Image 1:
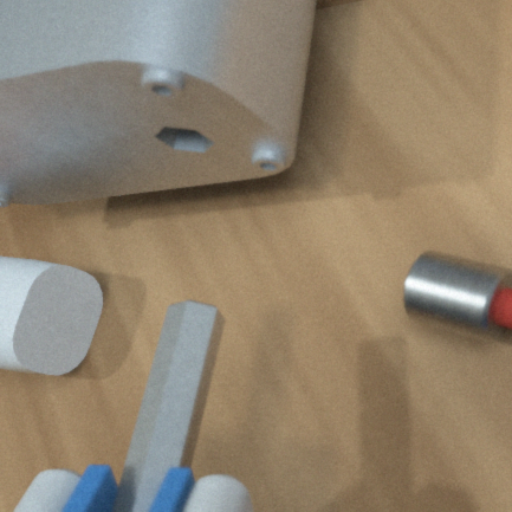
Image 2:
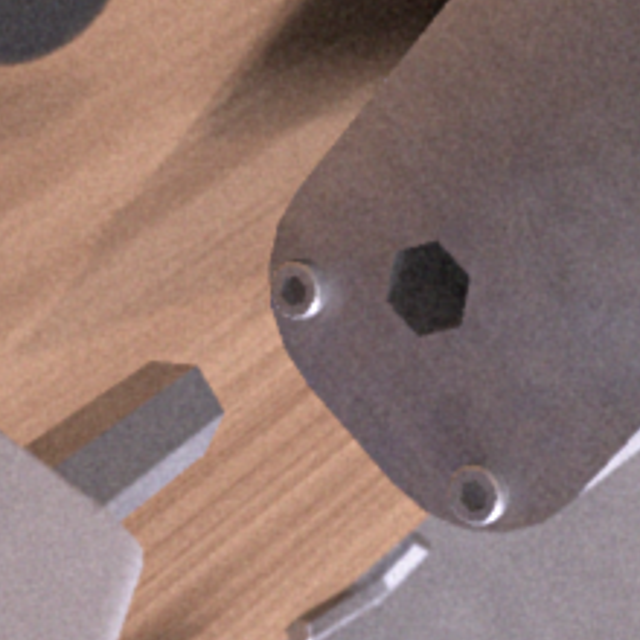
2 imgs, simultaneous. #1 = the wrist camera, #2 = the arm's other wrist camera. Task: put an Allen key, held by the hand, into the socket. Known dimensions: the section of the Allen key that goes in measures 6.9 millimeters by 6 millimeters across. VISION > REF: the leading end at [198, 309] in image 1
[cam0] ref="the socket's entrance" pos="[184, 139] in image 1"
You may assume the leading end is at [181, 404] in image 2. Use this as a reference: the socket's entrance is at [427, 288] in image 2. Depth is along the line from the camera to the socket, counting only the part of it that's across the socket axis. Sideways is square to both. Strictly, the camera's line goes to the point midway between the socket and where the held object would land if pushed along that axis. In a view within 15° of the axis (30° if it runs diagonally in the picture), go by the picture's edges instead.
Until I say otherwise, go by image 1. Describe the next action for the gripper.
Swing the Allen key's rear end 4° right and 8° away from the camera, pivoting on its leading end. Roll it 19° counterclockwise, as seen from its rear end. Shift the Allen key 5 mm left and 2 mm away from the camera. Then push it straight in.
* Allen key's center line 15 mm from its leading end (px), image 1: [167, 431]
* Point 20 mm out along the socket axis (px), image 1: [156, 283]
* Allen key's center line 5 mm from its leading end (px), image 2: [136, 437]
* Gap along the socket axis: 23 mm
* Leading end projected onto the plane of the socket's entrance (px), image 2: [371, 321]
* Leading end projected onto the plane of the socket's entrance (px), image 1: [227, 140]
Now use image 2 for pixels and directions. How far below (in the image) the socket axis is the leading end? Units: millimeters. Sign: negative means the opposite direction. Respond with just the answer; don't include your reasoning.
1
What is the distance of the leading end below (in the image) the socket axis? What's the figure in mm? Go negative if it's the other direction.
1
